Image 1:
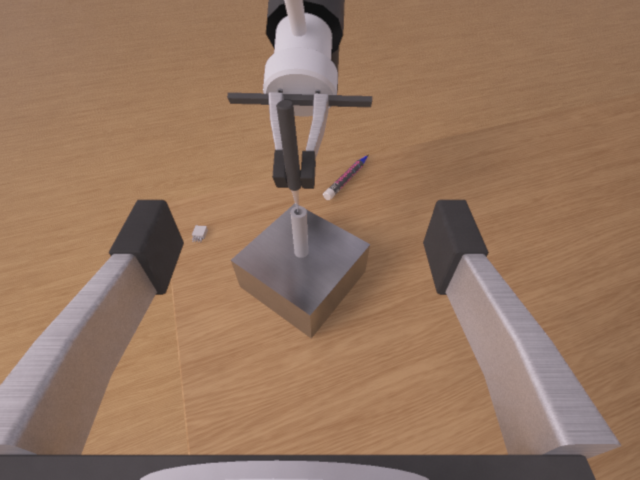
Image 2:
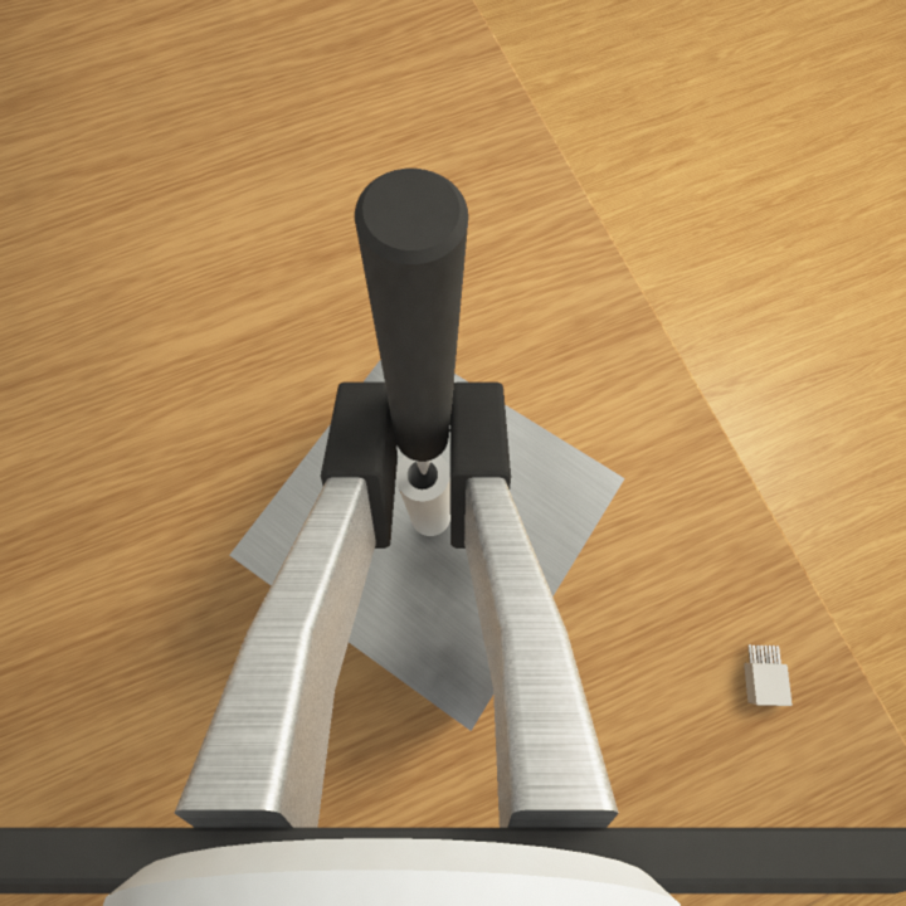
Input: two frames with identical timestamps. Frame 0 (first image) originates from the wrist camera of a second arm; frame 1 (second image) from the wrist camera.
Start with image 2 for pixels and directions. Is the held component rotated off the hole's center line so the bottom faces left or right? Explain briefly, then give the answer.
Bottom at [423, 471]
50 mm back along its center line: [420, 408]
If it were straight, that would be at [412, 408]
The difference has a component of 8.4 px right
At about 4.92 px/mm, that's 8.4 / 4.92 = 1.7 mm
Its back end leans asin(1.7 / 50) = 2° that way, so its bottom points left
=> Left
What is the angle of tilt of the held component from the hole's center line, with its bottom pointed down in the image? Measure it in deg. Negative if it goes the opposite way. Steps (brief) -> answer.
Bottom at [423, 471]
50 mm back along its center line: [420, 408]
If it were straight, that would be at [412, 408]
The difference has a component of 0.4 px up in the image
At about 4.62 px/mm, that's 0.4 / 4.62 = 0.1 mm
Its back end leans asin(0.1 / 50) = 0° that way
=> 0
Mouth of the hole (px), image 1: [298, 211]
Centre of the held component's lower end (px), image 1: [298, 211]
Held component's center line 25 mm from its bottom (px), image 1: [295, 192]
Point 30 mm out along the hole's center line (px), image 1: [296, 188]
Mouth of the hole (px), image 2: [422, 474]
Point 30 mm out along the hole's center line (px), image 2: [416, 442]
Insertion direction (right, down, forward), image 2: [0.00, 0.28, 0.96]
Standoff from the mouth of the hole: 1.2 mm
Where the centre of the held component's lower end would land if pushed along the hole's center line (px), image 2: [424, 472]
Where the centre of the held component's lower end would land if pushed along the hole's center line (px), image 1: [298, 212]
